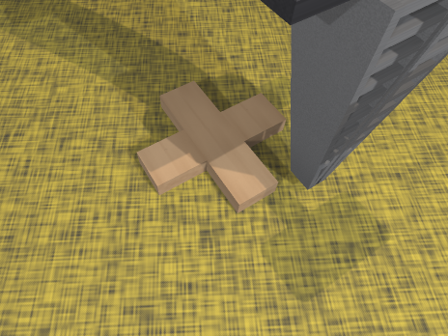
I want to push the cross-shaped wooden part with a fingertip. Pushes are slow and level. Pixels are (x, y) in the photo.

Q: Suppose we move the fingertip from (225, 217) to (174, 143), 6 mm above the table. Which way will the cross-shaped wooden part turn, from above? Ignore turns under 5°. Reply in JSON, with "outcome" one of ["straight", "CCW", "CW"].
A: {"outcome": "CW"}
